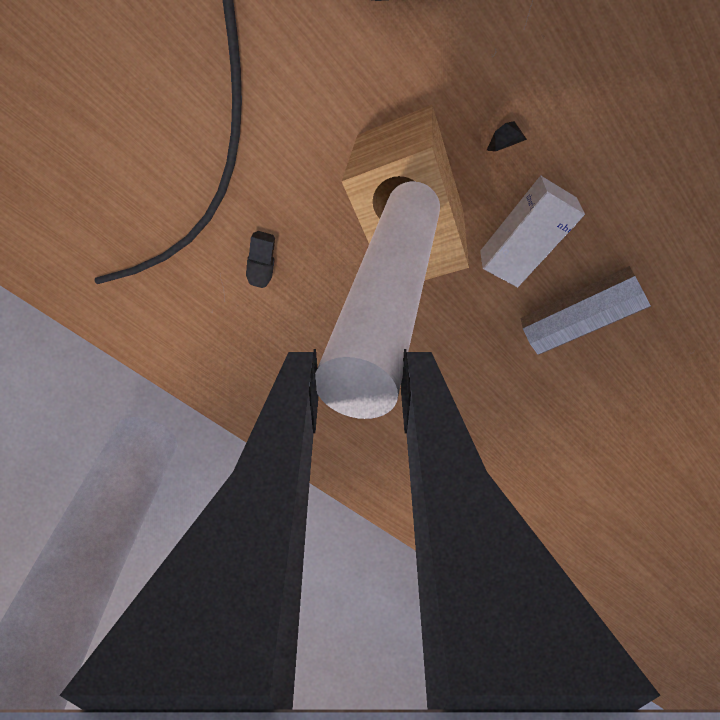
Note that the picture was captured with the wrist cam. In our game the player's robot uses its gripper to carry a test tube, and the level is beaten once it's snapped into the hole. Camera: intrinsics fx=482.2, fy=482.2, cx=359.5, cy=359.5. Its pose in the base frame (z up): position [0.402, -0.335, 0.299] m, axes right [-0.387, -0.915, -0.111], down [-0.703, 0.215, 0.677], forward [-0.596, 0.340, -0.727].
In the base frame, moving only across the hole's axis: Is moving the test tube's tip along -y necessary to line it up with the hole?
No
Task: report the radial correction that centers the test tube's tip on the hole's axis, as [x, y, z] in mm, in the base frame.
[0.2, 7.6, 0.0]
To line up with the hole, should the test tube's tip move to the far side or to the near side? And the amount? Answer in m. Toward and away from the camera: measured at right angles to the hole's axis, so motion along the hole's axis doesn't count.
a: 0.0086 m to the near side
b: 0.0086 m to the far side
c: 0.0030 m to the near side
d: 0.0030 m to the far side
d
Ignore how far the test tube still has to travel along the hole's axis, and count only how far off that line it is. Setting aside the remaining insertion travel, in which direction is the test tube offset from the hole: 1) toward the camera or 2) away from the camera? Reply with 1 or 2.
1
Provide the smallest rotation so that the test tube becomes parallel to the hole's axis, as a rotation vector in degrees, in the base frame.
[6, -3, 0]
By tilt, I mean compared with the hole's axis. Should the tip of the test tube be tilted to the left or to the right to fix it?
The tip should be tilted to the left.
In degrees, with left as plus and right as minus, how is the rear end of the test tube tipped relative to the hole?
+6°
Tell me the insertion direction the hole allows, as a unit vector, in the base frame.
[0.00, 0.00, -1.00]
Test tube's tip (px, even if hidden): (413, 206)
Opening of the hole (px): (398, 202)
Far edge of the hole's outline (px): (396, 226)
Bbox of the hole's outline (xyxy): [372, 176, 425, 226]
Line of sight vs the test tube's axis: 25 degrees
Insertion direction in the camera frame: [0.11, -0.68, 0.73]
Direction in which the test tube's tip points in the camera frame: [0.22, -0.66, 0.72]
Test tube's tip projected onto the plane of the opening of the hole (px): (414, 197)
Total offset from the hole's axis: 0.0076 m
